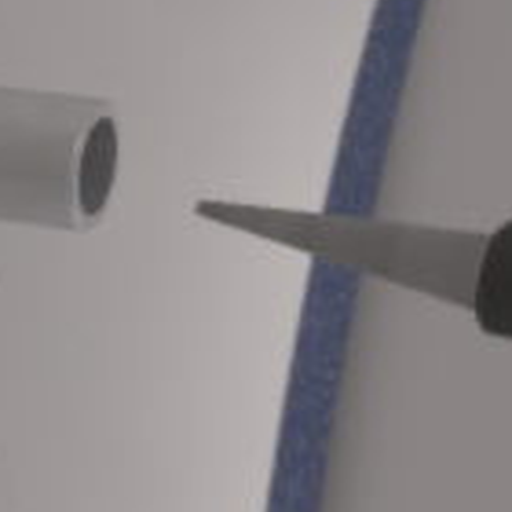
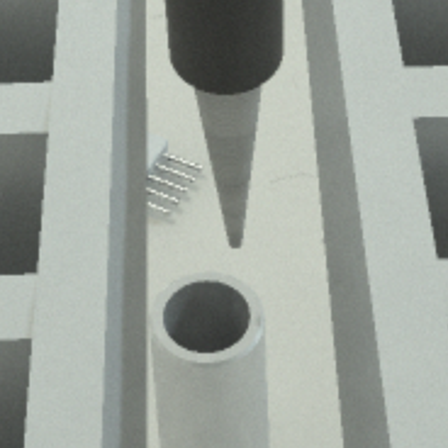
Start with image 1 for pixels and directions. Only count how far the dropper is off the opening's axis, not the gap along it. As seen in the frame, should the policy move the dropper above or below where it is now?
Above
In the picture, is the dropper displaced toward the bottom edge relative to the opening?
Yes
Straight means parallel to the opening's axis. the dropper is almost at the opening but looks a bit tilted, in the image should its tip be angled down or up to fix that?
its tip should be angled down.
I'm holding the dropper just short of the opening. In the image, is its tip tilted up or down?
Up
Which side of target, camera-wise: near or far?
Far.
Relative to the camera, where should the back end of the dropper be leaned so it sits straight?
Away from the camera
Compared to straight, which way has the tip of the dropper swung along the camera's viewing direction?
Away from the camera
